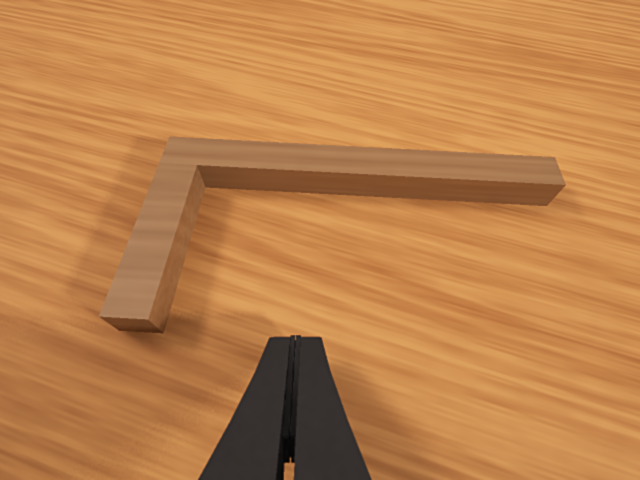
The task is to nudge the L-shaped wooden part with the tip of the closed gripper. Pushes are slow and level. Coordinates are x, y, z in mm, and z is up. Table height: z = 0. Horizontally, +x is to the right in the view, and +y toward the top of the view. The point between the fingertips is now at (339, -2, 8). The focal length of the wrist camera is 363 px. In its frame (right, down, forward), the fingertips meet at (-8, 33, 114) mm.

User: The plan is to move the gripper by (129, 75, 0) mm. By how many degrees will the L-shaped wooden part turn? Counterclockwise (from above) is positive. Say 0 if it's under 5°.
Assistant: 0
